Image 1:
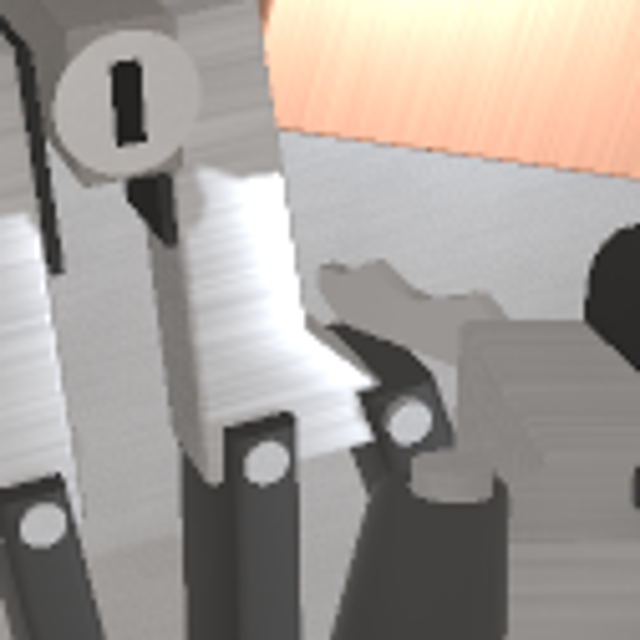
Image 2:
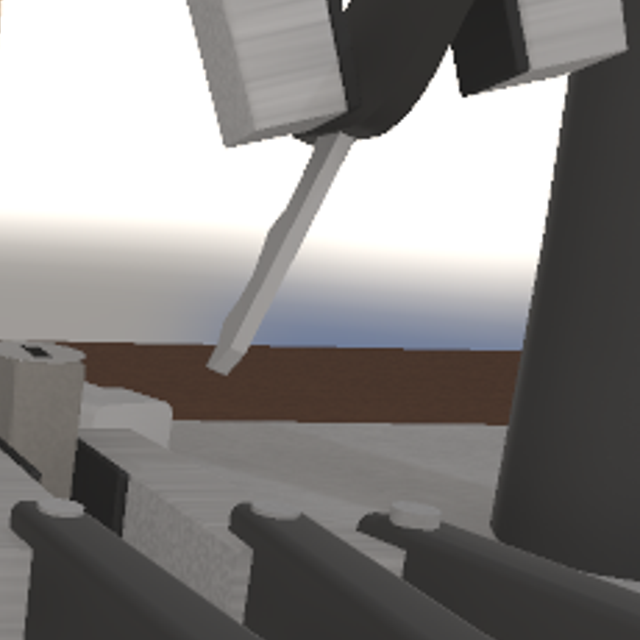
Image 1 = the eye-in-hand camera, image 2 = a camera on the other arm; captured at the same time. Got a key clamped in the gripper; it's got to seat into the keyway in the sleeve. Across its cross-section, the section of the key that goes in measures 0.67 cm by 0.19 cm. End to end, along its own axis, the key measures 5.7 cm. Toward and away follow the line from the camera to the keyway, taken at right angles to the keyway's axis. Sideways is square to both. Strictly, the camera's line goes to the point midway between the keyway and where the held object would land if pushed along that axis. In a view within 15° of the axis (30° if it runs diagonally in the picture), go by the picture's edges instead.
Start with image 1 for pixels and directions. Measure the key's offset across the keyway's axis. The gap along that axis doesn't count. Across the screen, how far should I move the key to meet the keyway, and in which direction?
2.9 mm to the left
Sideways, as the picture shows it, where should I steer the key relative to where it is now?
Further left
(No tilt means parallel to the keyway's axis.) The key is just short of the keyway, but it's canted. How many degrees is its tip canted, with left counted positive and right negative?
+20°
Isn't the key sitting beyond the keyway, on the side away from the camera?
Yes
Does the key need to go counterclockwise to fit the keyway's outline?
Yes
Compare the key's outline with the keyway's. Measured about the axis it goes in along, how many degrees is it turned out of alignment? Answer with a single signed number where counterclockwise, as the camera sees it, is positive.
-8 degrees
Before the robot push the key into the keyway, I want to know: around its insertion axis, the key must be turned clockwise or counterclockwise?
Counterclockwise
